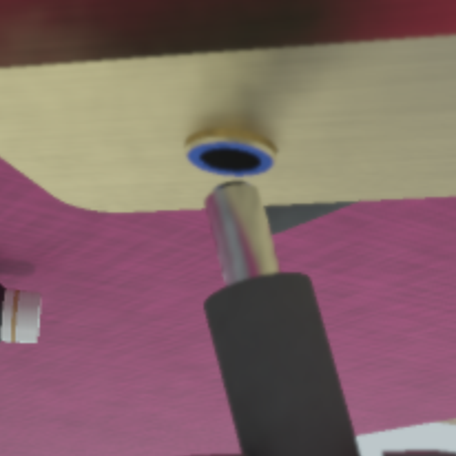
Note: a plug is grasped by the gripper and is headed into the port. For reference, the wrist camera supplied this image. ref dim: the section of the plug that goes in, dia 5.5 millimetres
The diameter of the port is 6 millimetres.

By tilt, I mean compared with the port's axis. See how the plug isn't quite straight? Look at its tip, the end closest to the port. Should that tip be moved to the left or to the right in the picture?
Right
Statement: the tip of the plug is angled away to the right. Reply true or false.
false
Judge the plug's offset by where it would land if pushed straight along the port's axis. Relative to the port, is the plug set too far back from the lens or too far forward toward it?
Too far back from the lens, 1.3 mm.
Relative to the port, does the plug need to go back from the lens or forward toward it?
Forward toward the lens, 1.3 mm.
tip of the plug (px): [229, 189]
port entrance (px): [230, 159]
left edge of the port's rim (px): [199, 157]
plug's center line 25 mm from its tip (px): [295, 433]
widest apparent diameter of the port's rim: 63 px
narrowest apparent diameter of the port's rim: 24 px
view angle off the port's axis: 67 degrees
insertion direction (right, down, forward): [0.01, -0.98, 0.22]
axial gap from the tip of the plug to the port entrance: 2.6 mm
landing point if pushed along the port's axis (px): [230, 164]
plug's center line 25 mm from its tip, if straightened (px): [215, 444]
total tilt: 17 degrees
